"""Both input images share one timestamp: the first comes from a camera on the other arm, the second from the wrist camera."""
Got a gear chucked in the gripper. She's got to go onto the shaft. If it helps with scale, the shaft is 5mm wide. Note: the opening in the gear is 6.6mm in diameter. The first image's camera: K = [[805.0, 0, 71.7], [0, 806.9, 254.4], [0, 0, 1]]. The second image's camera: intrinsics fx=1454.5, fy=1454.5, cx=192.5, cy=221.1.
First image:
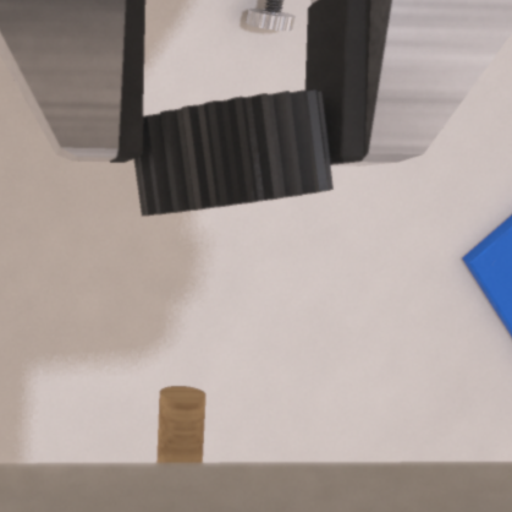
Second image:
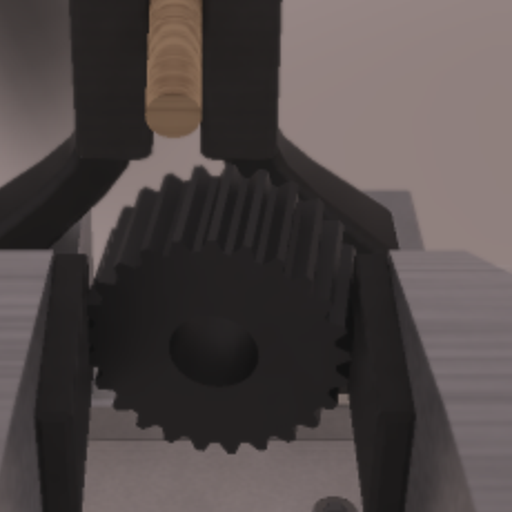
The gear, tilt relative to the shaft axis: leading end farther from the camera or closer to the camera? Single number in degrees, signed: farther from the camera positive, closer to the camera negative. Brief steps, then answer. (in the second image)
If it were straight, the gear would be seen about 43° from end-on
It's seen about 37° from end-on
Its tail end leans 43 - 37 = 6° closer to the camera, so its leading end points farther from the camera
Final answer: 6
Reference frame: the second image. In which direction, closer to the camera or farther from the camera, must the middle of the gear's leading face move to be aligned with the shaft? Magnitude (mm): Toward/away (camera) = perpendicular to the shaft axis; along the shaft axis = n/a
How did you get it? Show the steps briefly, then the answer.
The second image: leading end at (231, 272), shaft at (173, 115)
The first image: leading end at (235, 203), shaft at (182, 393)
Let g be the gap along the axis, d the offset away from the second image's camera, and s the offset to the right in the second image
s ≈ 4.7 mm
In the second image it looks 12.1 mm out along the axis: 0.6 g + 0.8 d - 0.02 s = 12.1
In the first image it looks 20.0 mm out along the axis: 0.95 g - 0.31 d + 0.07 s = 20.0
Solving: g = 20.6 mm, d = -0.2 mm
Final answer: 0.2 mm farther
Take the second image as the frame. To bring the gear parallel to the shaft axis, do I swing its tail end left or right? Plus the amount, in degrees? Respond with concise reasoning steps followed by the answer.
Leading end at (231, 272)
10 mm back along its center line: (213, 353)
If it were straight, that would be at (234, 366)
The difference has a component of 21.2 px left
At about 13.79 px/mm, that's 21.2 / 13.79 = 1.5 mm
Its tail end leans asin(1.5 / 10) = 9° that way, so its leading end points right
Final answer: 9° right
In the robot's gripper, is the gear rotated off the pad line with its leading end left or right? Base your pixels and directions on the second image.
Right
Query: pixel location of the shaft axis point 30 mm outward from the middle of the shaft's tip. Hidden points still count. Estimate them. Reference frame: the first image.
(195, 111)
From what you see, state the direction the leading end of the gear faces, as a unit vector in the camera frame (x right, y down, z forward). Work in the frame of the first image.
[0.14, 0.99, 0.06]
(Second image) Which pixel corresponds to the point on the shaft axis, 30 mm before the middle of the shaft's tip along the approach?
(169, 363)
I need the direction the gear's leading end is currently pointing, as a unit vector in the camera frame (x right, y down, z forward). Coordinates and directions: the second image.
[0.15, -0.56, 0.81]
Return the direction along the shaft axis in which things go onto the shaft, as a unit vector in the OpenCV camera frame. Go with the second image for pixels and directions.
[0.00, -0.66, 0.75]
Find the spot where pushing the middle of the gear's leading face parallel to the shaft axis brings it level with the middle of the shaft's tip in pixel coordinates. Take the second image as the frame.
(227, 112)
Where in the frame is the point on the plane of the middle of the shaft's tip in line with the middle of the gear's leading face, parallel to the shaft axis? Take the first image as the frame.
(225, 392)
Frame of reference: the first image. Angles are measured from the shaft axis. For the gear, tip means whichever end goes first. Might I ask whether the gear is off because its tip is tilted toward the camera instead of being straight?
Yes
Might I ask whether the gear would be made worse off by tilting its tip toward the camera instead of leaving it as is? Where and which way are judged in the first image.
Yes
